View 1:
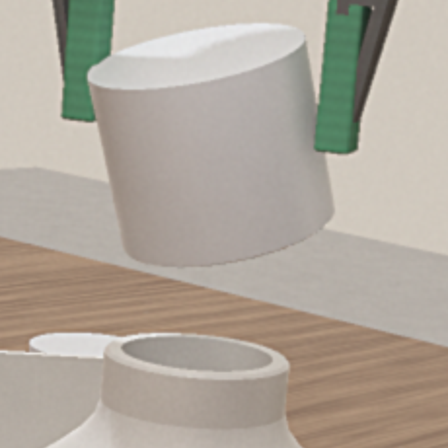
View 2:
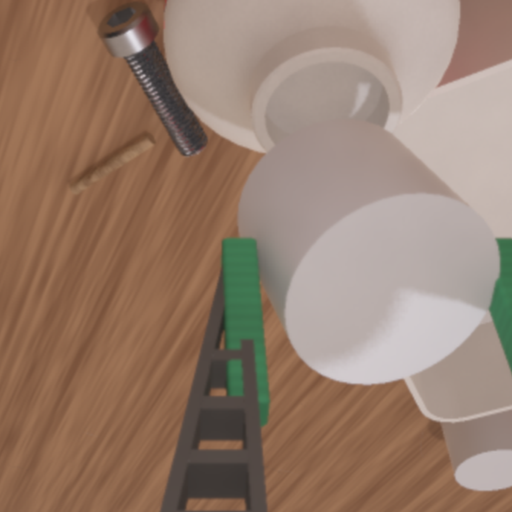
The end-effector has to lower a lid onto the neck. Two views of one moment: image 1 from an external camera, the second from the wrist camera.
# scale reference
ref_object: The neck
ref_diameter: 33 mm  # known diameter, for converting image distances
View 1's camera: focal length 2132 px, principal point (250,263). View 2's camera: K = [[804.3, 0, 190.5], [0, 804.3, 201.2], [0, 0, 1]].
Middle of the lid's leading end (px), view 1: (228,227)
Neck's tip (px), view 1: (197,353)
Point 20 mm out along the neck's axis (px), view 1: (206,242)
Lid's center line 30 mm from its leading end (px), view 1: (198,66)
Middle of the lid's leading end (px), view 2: (328,206)
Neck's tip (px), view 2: (326,115)
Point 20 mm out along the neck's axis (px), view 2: (339,173)
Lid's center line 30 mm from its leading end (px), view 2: (389,288)
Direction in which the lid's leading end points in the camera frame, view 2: [-0.20, -0.46, 0.86]
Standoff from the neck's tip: 21.9 mm
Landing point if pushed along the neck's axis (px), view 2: (316,140)
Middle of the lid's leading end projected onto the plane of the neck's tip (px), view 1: (218,347)

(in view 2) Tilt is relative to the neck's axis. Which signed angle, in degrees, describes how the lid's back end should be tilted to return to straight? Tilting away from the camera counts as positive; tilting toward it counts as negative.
+10.3°

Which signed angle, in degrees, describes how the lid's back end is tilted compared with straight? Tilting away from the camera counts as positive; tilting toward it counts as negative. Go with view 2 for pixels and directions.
-10.3°

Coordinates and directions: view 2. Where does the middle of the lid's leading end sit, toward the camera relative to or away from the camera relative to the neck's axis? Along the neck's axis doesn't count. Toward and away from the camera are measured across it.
Away

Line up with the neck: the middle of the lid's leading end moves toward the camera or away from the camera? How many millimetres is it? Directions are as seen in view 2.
Toward, 6.4 mm

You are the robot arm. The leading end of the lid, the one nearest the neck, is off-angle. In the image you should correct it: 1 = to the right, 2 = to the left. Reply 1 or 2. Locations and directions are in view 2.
1

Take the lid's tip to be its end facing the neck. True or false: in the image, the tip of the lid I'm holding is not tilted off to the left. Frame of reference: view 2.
False

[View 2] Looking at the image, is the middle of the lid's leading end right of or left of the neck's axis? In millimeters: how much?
Left, 3.4 mm

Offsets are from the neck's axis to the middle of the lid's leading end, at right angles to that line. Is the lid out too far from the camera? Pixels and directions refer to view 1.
Yes

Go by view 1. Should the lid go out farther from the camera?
No

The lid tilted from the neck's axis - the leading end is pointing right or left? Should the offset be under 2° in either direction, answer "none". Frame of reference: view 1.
Right
